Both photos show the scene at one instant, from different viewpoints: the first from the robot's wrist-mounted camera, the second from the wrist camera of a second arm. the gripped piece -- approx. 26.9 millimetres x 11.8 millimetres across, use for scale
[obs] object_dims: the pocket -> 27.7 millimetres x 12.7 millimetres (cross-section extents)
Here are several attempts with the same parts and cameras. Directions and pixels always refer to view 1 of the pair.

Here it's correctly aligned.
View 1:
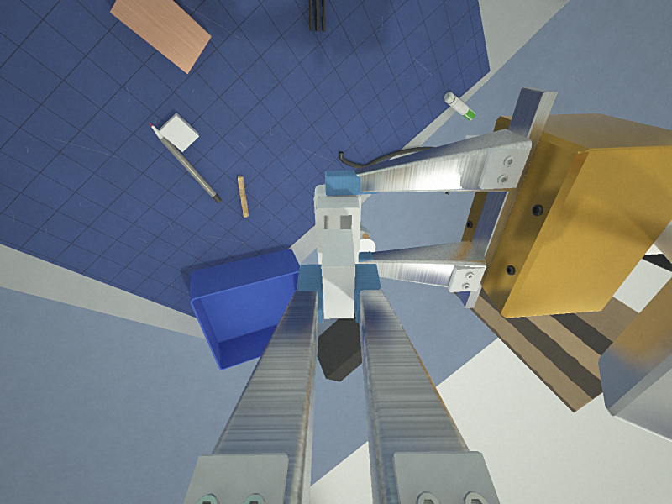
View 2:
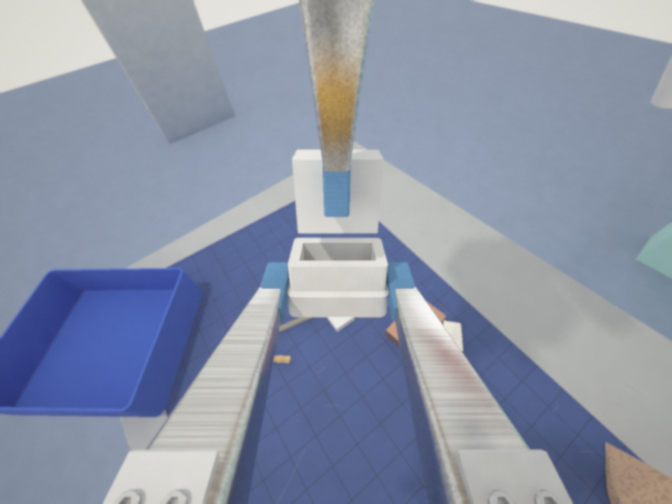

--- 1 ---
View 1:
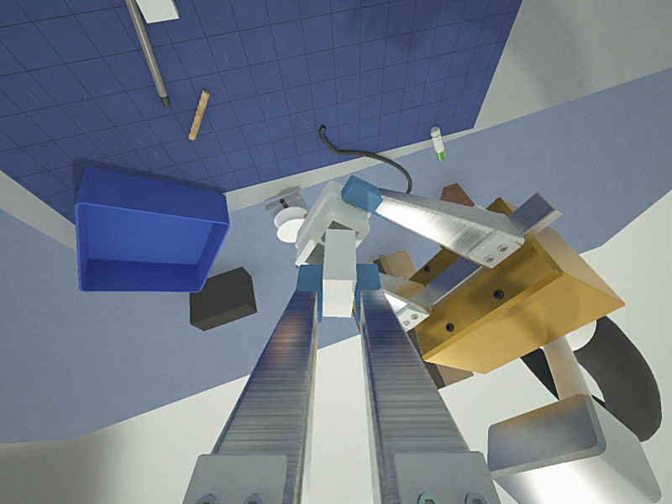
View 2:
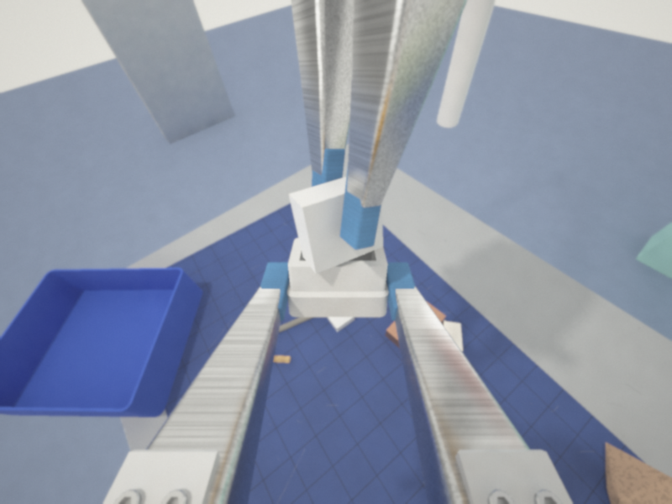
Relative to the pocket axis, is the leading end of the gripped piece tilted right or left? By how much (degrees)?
1° right
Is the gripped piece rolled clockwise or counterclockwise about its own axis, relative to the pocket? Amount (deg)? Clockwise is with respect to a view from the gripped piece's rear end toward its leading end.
27° counterclockwise
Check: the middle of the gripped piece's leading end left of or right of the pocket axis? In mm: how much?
3.9 mm right
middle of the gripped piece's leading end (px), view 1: (339, 250)
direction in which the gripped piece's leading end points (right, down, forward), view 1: [0.02, -0.75, 0.66]

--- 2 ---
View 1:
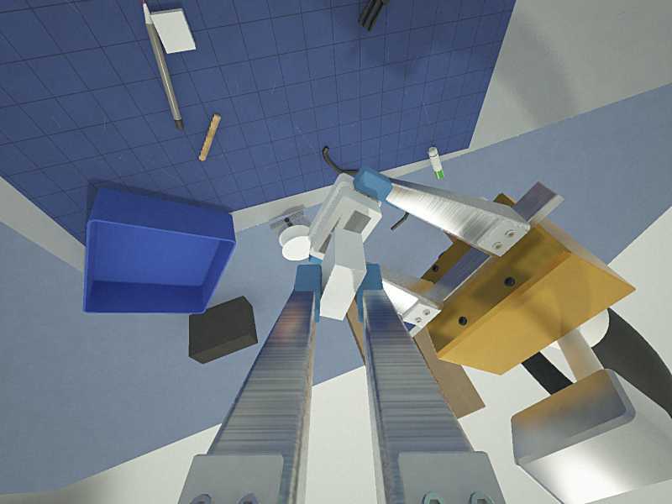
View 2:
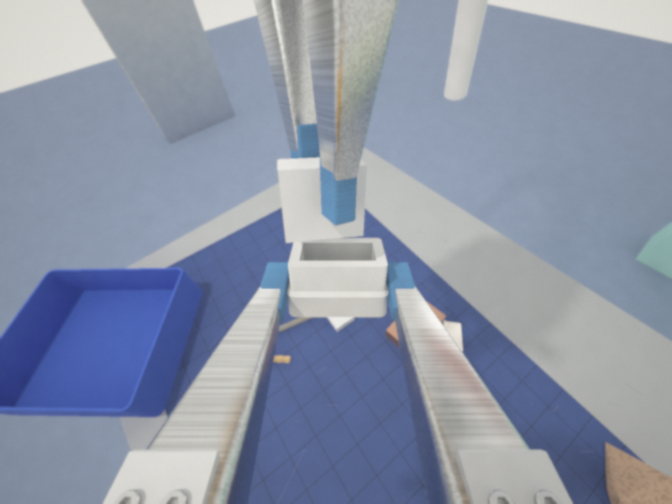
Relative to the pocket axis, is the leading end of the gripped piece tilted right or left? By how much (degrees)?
0°
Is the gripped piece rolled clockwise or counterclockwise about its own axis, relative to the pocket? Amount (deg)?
10° counterclockwise
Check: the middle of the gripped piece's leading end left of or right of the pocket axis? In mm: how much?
2.7 mm left
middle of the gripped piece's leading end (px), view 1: (338, 254)
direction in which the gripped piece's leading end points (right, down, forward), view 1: [-0.01, -0.58, 0.82]

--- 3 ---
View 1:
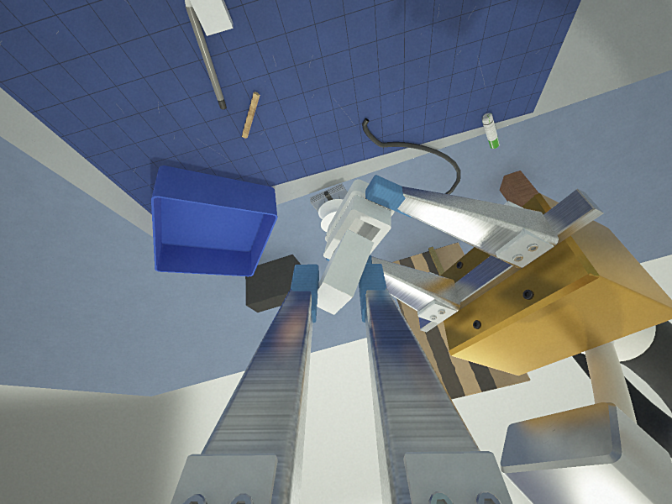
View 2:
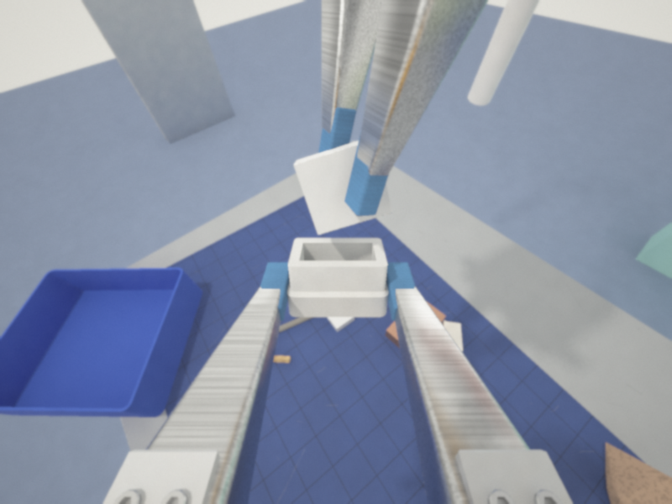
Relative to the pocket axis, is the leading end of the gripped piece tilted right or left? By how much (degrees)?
12° right
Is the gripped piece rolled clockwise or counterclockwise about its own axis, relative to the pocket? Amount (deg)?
4° counterclockwise
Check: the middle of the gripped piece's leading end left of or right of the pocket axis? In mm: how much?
1.2 mm left
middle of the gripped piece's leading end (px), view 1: (350, 250)
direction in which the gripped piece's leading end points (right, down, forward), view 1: [0.36, -0.78, 0.51]

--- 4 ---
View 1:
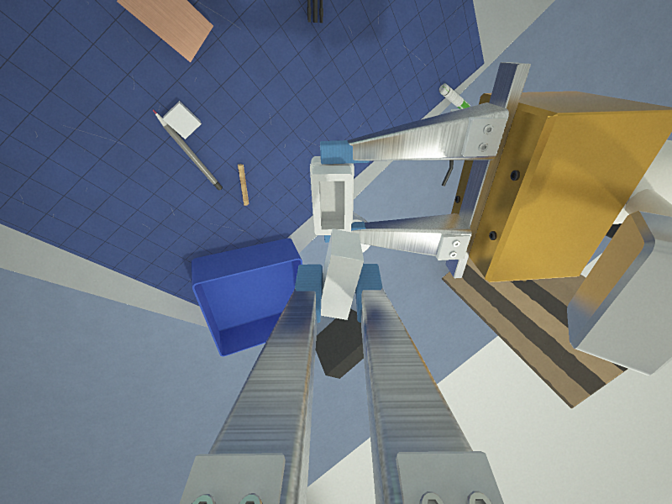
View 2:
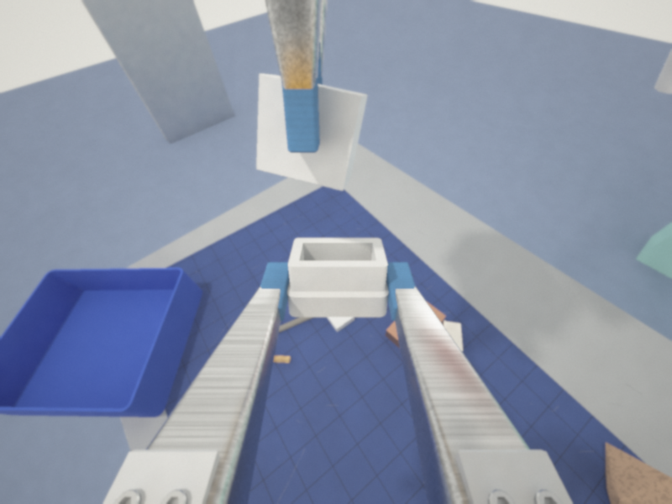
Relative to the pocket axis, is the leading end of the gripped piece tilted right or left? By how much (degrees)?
0°
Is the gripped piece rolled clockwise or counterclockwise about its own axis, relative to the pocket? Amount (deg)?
13° clockwise
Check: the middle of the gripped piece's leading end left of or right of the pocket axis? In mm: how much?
3.3 mm right
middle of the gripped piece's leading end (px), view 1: (339, 258)
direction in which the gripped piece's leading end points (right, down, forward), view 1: [0.00, -0.43, 0.90]

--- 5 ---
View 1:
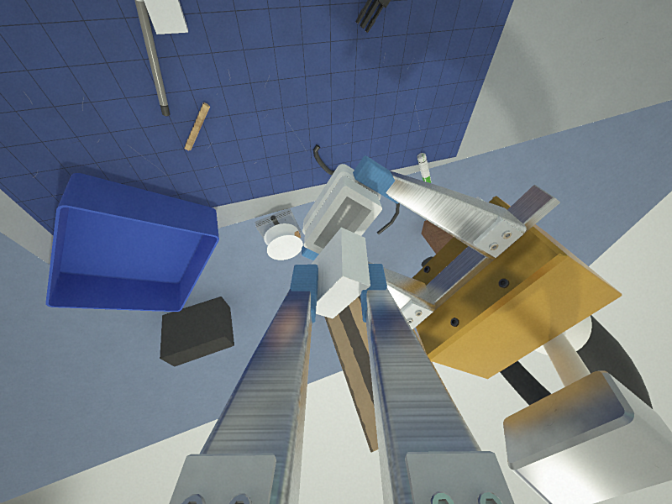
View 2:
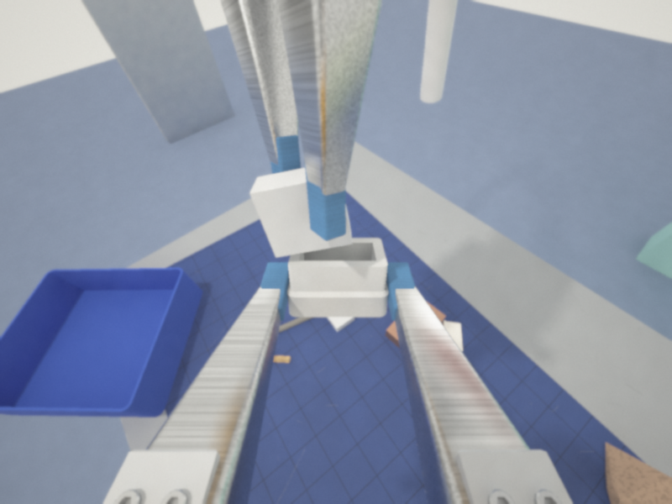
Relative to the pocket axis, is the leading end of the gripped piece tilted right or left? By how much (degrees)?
2° right
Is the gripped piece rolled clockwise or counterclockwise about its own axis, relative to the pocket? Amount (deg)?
2° counterclockwise
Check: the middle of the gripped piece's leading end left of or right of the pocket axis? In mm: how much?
2.8 mm left
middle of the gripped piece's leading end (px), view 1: (336, 251)
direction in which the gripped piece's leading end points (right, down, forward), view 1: [-0.01, -0.72, 0.69]
